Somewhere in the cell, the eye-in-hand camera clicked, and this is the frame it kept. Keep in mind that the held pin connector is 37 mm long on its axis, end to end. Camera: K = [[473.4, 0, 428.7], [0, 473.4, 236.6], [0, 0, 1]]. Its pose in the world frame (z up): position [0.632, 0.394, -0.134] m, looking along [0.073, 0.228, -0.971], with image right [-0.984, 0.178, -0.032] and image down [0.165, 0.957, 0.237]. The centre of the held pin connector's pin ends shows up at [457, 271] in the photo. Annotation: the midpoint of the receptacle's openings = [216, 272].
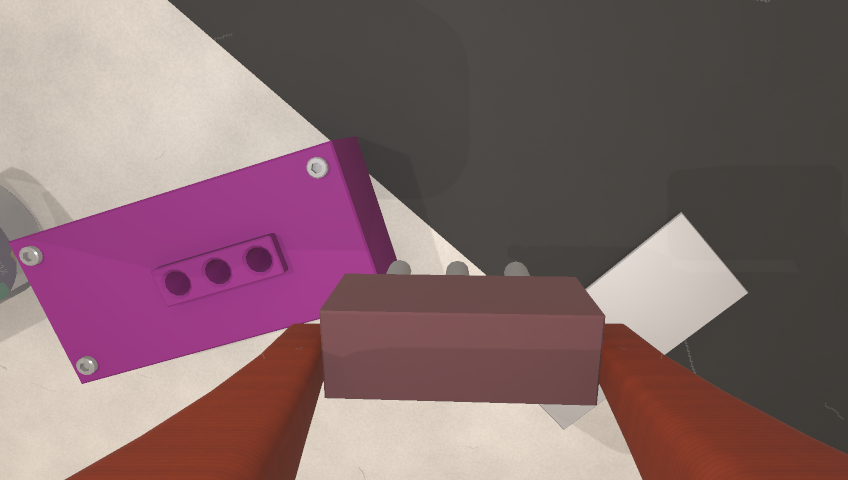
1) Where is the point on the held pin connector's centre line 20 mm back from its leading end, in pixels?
[458, 309]
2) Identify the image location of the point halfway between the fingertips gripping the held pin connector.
[457, 335]
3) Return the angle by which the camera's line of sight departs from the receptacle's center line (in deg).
31.3
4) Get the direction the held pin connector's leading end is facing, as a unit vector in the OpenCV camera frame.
[0.05, -0.24, 0.97]
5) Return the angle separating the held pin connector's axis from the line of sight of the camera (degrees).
18.3
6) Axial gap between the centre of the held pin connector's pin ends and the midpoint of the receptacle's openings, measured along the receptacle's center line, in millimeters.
25.1 mm
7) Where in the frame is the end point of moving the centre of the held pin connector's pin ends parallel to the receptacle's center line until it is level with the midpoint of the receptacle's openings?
[454, 241]
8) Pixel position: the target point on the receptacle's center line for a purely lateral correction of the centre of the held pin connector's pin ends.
[162, 308]
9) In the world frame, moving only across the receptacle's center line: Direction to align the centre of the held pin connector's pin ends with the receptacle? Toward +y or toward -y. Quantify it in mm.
2.5 mm -y
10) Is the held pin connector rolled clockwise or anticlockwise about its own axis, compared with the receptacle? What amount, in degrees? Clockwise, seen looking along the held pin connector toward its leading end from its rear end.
16.7 degrees clockwise
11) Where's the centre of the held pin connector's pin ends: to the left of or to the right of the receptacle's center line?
Right
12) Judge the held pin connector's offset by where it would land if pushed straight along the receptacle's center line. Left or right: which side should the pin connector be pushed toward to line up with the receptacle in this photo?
left
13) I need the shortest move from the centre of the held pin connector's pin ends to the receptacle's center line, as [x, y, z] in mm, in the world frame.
[64.3, -2.5, 0.0]
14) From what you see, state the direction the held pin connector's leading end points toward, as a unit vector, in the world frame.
[-0.02, 0.00, -1.00]
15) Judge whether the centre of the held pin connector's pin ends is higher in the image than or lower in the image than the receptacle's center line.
Higher
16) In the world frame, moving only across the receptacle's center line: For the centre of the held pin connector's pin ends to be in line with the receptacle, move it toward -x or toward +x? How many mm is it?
64.3 mm +x
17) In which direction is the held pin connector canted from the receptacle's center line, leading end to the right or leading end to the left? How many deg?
1.0 degrees right
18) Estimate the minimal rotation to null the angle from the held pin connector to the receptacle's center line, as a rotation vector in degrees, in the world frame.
[0, -1, 0]
